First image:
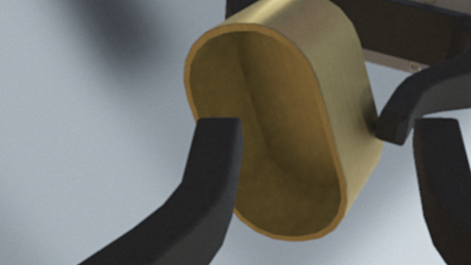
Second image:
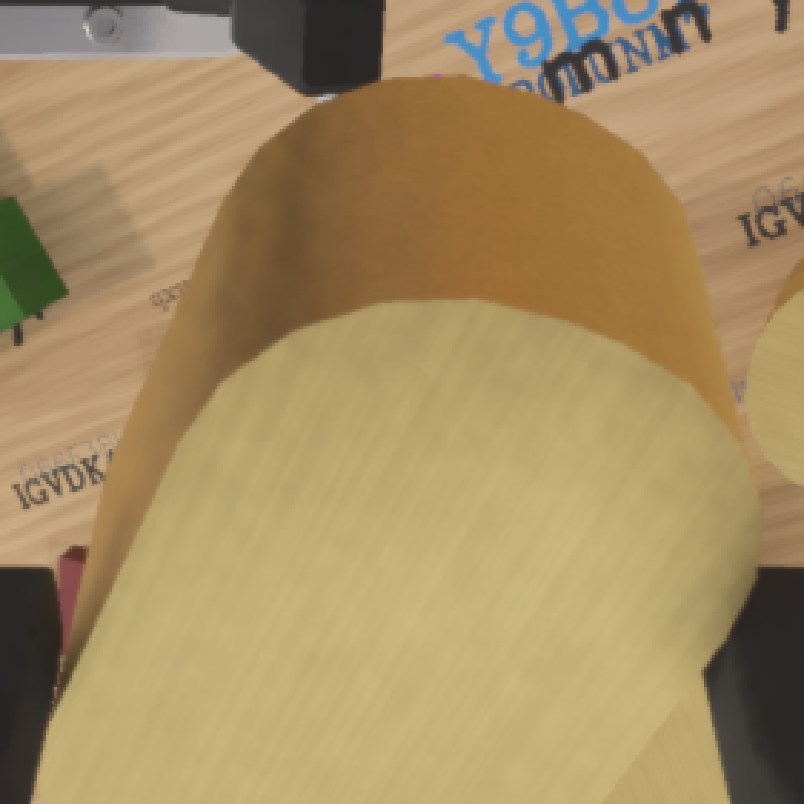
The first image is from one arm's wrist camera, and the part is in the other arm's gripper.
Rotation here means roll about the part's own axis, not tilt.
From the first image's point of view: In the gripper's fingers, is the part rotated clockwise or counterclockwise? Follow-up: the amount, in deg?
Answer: Counterclockwise, 24°
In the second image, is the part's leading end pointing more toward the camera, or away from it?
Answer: Away
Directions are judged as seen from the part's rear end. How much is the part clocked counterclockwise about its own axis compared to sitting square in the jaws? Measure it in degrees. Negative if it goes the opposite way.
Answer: -24
